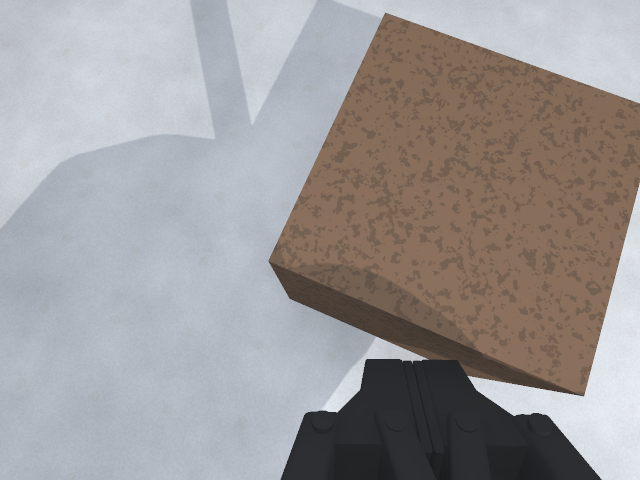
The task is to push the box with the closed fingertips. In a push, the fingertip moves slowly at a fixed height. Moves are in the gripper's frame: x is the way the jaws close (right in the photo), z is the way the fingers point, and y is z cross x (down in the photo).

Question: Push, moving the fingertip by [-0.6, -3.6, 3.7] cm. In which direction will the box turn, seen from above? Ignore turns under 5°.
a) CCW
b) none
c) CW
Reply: c

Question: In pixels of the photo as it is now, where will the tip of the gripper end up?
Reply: [379, 192]

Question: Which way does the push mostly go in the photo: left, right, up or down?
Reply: up

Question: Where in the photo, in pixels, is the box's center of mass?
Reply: [432, 225]

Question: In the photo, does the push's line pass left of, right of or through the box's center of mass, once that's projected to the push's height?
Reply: Left of it

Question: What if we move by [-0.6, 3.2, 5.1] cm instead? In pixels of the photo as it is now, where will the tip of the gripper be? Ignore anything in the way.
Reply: [362, 334]

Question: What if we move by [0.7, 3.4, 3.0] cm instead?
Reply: [403, 379]
